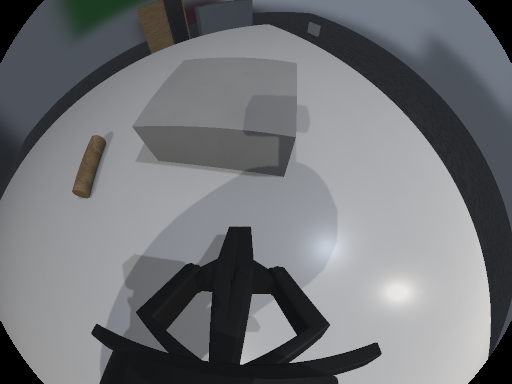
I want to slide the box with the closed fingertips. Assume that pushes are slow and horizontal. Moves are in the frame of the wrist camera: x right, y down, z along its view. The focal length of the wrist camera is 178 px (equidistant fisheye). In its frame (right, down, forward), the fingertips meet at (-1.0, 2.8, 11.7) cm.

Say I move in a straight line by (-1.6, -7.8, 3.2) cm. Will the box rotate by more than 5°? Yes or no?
No

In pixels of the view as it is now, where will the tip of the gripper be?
(225, 135)

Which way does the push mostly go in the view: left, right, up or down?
up

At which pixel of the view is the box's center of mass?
(225, 105)

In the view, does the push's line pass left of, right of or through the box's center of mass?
Through it
